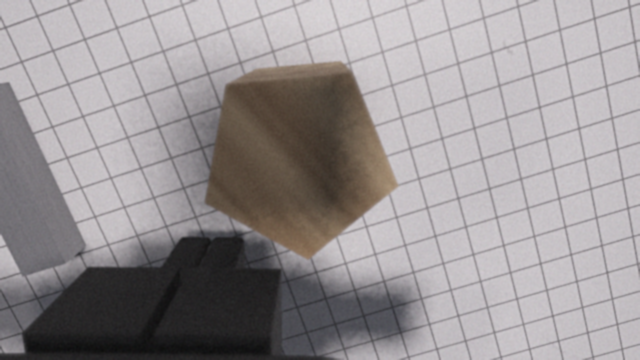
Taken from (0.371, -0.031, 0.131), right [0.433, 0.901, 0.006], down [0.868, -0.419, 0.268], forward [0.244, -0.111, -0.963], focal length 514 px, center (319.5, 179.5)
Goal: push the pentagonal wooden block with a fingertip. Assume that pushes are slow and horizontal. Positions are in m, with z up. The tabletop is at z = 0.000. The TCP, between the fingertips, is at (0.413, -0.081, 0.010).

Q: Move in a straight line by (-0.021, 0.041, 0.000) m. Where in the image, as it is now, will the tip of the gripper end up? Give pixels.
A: (321, 138)

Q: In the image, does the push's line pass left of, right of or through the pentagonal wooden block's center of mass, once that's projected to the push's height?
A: Right of it

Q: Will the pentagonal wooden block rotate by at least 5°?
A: Yes
